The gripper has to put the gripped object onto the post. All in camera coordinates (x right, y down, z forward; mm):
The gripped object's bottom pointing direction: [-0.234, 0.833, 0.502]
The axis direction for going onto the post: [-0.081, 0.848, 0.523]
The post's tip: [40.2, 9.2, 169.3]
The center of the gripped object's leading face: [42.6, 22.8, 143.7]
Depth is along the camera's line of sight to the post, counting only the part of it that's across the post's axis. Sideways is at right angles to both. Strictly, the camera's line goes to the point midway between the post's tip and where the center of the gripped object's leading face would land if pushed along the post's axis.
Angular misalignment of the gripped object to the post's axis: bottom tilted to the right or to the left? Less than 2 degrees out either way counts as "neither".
Left
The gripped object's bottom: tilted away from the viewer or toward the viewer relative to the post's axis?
Toward
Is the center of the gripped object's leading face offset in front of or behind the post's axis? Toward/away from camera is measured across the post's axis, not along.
In front
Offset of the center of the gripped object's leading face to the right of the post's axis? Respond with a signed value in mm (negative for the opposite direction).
+12.7
